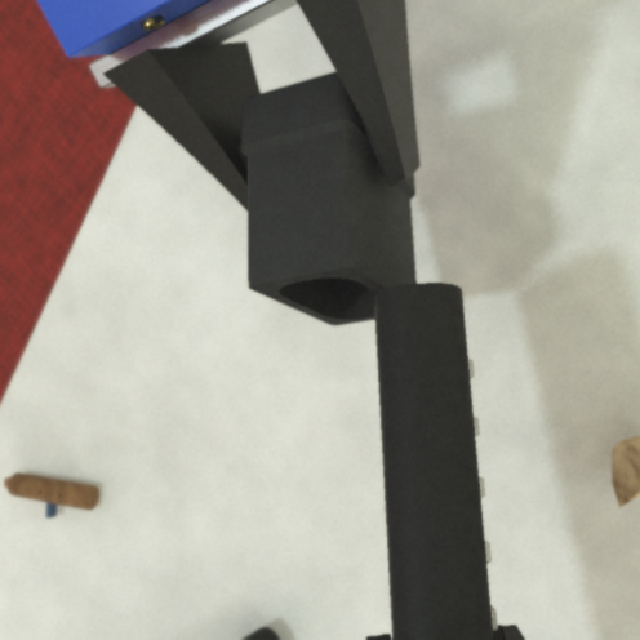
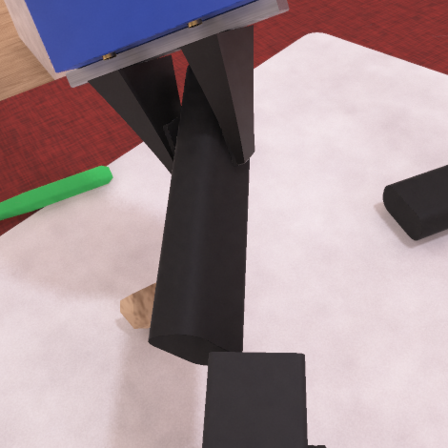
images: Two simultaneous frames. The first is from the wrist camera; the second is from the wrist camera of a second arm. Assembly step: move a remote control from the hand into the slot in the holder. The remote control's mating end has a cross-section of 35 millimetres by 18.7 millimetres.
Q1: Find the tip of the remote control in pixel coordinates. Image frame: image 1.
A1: [416, 306]
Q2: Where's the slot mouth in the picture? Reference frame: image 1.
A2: [341, 300]
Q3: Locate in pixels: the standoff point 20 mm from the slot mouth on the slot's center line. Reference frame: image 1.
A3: [344, 382]
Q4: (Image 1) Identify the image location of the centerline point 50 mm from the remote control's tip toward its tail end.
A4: [432, 536]
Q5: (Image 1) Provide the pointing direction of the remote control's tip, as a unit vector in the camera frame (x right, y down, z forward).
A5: [-0.07, -0.96, 0.26]
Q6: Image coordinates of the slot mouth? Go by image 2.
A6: [260, 371]
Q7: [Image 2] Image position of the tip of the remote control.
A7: [197, 351]
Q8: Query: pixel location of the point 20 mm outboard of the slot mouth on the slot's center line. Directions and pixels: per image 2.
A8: [261, 308]
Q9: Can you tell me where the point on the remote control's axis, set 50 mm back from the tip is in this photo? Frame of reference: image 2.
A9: [209, 213]
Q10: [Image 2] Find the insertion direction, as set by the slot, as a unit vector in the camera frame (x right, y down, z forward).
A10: [-0.04, 0.85, -0.53]
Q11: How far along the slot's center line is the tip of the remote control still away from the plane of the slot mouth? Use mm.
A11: 5.1 mm
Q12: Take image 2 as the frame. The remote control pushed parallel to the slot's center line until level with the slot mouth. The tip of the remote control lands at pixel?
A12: [195, 368]
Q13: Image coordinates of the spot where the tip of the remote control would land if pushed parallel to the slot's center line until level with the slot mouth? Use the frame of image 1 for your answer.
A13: [414, 285]
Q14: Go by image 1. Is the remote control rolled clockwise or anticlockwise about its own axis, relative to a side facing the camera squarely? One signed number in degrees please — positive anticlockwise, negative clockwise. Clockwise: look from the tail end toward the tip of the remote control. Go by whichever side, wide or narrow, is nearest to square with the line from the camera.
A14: -5
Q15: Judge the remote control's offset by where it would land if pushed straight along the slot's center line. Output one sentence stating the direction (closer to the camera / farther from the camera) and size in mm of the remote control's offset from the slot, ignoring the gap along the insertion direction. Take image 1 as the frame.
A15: The remote control is 9.2 mm closer to the camera.
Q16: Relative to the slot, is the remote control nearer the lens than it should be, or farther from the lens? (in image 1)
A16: Nearer
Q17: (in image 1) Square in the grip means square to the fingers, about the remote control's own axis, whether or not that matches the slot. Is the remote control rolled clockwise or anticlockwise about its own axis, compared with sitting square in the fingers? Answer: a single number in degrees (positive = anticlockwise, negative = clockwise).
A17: -5
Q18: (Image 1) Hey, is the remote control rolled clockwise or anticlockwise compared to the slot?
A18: Clockwise
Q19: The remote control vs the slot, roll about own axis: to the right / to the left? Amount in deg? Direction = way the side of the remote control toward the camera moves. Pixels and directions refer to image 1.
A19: Right, 24°
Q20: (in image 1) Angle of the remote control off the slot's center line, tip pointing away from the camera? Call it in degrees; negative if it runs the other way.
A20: 0
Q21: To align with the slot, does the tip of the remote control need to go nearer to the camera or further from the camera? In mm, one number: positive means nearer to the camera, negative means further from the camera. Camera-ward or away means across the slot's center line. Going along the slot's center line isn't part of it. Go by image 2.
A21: 0.8
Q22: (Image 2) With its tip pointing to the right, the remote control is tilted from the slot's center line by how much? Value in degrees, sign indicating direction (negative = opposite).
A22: 0
